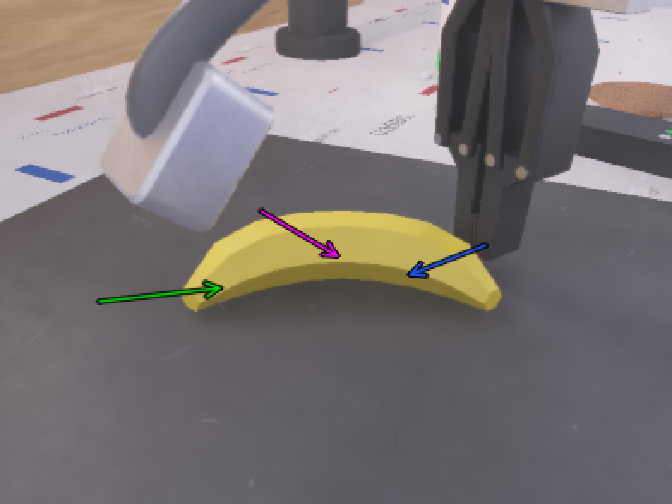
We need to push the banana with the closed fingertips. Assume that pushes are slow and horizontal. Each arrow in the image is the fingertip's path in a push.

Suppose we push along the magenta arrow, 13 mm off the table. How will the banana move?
It slides, and turns counterclockwise by about 20° (seen from above).
